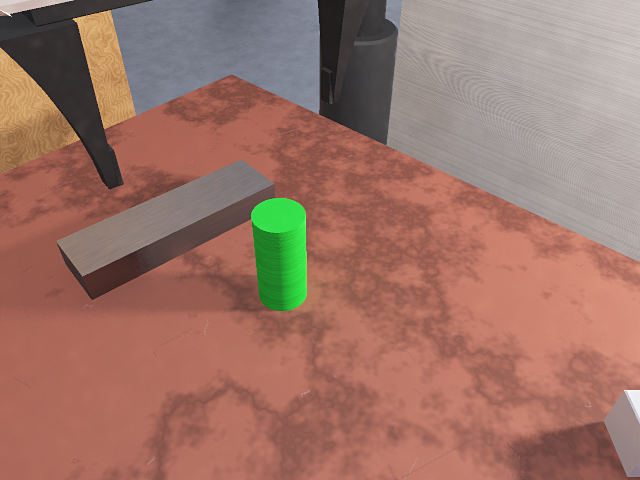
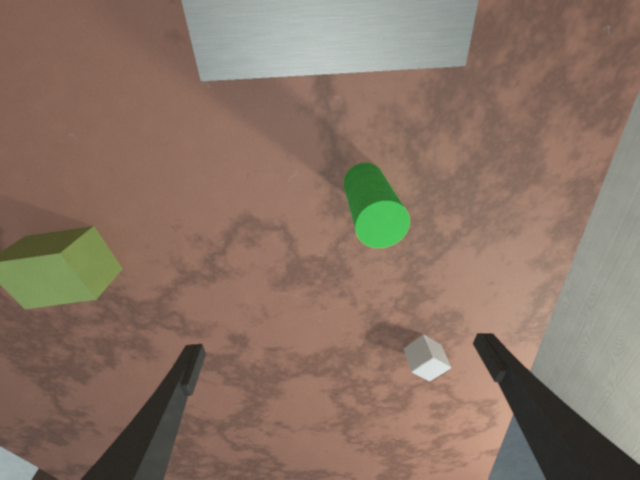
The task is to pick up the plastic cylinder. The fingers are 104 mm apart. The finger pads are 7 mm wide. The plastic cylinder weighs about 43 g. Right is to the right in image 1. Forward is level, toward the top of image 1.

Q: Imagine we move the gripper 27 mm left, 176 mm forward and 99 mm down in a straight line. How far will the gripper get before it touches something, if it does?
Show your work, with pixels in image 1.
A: Path of the gripper's tip: [233, 138] to [237, 127]
Height above the table: 132 mm to 33 mm
Nothing is in the way.
Answer: All the way
